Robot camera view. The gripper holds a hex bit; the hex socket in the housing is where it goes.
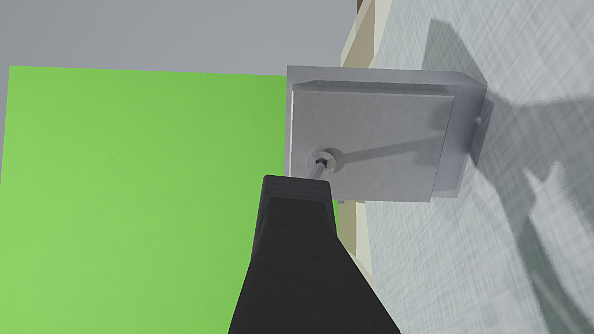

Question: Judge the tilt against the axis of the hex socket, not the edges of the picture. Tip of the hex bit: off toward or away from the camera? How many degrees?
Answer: Away, 4°
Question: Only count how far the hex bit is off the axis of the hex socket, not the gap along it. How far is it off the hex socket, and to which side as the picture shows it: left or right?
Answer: 0.6 mm to the left
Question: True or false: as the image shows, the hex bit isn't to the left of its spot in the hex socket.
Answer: False
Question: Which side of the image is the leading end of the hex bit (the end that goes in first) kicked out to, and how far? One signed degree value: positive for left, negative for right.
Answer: -17°
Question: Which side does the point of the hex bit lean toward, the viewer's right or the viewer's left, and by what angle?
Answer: The viewer's right, 17°
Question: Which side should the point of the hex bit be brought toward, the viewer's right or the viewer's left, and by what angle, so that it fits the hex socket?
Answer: The viewer's left, 17°
